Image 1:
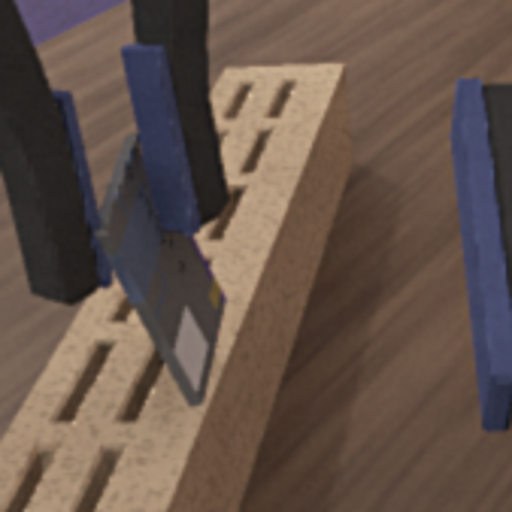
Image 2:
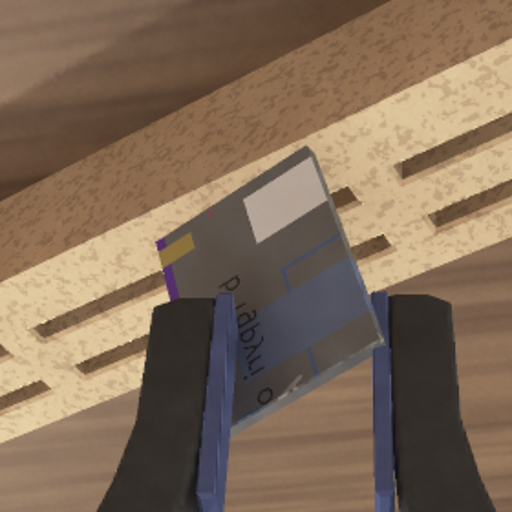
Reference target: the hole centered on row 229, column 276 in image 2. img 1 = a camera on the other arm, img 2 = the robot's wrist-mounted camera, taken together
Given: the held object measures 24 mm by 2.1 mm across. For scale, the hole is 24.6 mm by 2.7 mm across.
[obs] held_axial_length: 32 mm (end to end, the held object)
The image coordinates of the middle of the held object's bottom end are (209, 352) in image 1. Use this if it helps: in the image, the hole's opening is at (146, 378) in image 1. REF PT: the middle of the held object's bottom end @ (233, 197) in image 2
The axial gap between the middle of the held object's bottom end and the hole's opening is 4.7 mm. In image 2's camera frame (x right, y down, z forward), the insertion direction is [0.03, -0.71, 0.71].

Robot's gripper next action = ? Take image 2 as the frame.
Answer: Tilt the held object's back end 19° left and 4° towards the camera, pivoting on its leading end. Move the held object 6 mm right and 8 mm away from the camera. Then push it straight in.

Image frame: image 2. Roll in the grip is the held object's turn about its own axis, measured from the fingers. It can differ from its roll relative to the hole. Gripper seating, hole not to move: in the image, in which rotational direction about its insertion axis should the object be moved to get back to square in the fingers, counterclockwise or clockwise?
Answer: Clockwise

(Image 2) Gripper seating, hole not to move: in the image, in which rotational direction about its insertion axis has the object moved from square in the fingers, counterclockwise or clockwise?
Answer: Counterclockwise
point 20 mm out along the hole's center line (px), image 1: (129, 256)
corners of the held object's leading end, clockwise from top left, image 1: (215, 303), (227, 300), (204, 405), (190, 408)
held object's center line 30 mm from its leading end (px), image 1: (121, 191)
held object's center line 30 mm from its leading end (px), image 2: (290, 381)
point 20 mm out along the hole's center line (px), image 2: (263, 332)
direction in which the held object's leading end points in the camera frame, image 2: [-0.28, -0.77, 0.58]
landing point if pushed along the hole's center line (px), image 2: (237, 174)
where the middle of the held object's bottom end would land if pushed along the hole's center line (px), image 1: (213, 380)

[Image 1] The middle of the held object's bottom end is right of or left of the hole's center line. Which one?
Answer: right

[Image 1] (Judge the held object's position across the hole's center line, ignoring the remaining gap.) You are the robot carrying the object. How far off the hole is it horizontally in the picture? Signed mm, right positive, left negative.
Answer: +10 mm

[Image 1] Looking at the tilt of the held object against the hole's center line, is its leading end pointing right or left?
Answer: right

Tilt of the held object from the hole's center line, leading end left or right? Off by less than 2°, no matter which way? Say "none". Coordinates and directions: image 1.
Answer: right
